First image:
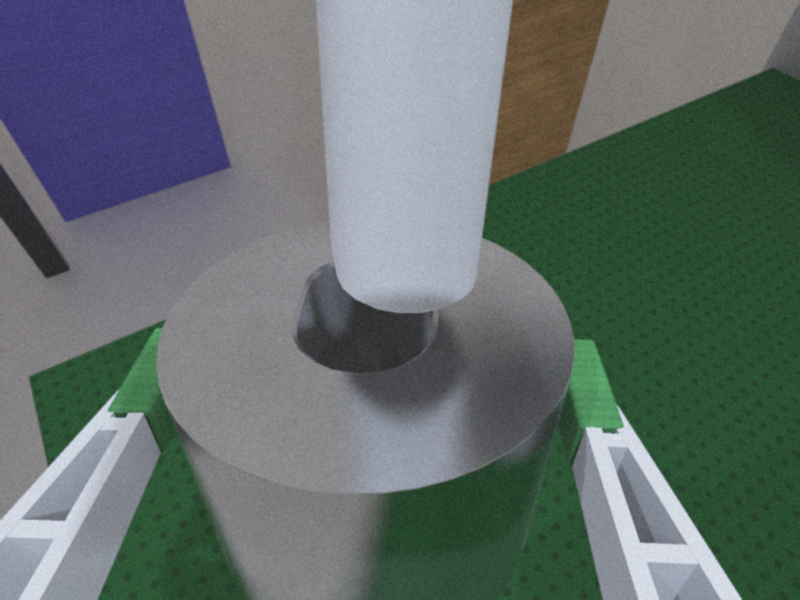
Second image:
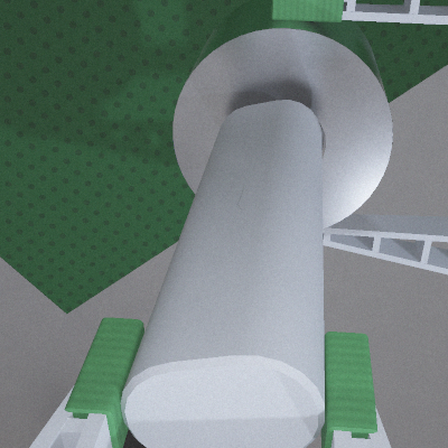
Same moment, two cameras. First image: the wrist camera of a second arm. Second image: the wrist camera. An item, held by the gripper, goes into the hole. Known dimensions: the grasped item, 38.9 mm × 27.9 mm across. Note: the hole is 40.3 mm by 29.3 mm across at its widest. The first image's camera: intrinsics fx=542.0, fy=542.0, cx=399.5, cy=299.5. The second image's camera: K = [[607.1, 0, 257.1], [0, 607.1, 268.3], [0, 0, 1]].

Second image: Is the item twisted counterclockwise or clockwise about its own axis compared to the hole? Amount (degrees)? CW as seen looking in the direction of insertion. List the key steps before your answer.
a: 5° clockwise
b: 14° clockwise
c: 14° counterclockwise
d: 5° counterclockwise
Across its leading end, its midline runs from (223, 146) to (317, 129)
Matched to the hole, that would run from (222, 135) to (318, 140)
So it's rolled about 14° counterclockwise
So: c
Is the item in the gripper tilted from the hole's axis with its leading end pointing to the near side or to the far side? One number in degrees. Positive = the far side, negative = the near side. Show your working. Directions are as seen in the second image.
Leading end at (270, 137)
50 mm back along its center line: (259, 199)
If it were straight, that would be at (261, 202)
The difference has a component of 2.6 px to the near side
At about 2.88 px/mm, that's 2.6 / 2.88 = 0.9 mm
Its back end leans asin(0.9 / 50) = 1° that way, so its leading end points to the far side
So: 1
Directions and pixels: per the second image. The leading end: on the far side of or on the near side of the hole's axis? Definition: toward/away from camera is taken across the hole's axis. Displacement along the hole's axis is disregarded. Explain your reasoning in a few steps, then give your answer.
The second image: leading end at (270, 137), hole at (272, 143)
The first image: leading end at (400, 259), hole at (367, 305)
Let g be the gap along the axis, d the offset away from the second image's camera, and s the offset to the right in the second image
s ≈ -1.2 mm
In the second image it looks -2.0 mm out along the axis: 0.4 g + 0.92 d + 0.01 s = -2.0
In the first image it looks 9.2 mm out along the axis: 0.79 g + 0.12 d - 0.6 s = 9.2
Solving: g = 11.8 mm, d = -7.3 mm
So: near side
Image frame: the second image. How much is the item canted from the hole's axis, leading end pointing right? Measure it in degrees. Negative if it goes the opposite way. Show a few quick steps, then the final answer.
Leading end at (270, 137)
50 mm back along its center line: (259, 199)
If it were straight, that would be at (261, 202)
The difference has a component of 2.5 px left
At about 3.26 px/mm, that's 2.5 / 3.26 = 0.8 mm
Its back end leans asin(0.8 / 50) = 1° that way, so its leading end points right
So: 1
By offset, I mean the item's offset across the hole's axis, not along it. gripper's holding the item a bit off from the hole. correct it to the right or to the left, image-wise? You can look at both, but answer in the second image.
to the right
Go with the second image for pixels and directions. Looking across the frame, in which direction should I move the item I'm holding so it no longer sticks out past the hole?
To the right.
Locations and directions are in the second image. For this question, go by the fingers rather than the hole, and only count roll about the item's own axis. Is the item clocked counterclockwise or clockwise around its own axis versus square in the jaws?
counterclockwise
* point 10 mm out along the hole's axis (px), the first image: (365, 267)
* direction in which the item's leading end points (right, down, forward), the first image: [-0.02, 0.80, 0.60]
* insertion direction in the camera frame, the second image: [0.07, -0.57, 0.82]
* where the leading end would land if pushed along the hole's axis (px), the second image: (271, 125)
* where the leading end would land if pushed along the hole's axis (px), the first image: (400, 304)
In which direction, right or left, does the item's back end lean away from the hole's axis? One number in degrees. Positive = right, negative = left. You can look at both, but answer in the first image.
1
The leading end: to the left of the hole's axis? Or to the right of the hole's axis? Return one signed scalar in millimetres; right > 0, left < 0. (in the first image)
7.4
